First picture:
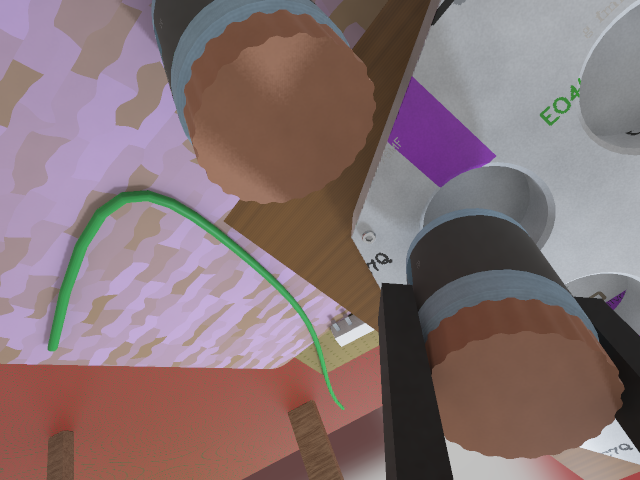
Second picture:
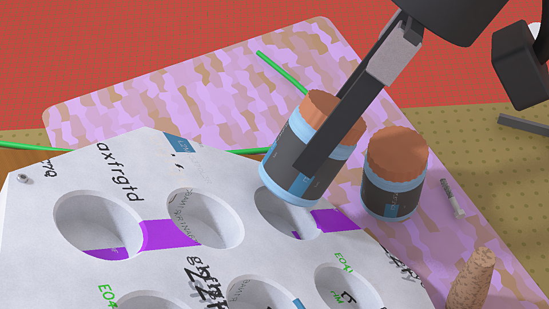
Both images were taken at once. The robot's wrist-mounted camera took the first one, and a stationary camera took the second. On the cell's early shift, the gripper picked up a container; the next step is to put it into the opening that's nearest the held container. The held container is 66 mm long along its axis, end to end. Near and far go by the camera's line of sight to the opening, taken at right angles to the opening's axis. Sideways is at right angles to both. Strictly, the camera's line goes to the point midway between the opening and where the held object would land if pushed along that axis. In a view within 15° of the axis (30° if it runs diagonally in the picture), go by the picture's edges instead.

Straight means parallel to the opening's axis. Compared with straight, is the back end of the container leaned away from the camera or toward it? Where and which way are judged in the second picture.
Away from the camera

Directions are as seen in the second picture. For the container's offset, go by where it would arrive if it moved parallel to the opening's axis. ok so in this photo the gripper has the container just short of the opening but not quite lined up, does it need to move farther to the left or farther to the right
farther to the right

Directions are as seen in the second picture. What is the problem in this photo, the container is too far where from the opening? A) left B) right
A

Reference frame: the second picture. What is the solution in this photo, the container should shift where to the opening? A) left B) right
B

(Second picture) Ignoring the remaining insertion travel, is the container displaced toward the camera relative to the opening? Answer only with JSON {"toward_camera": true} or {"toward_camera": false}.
{"toward_camera": false}

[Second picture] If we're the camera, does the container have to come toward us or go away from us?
toward us
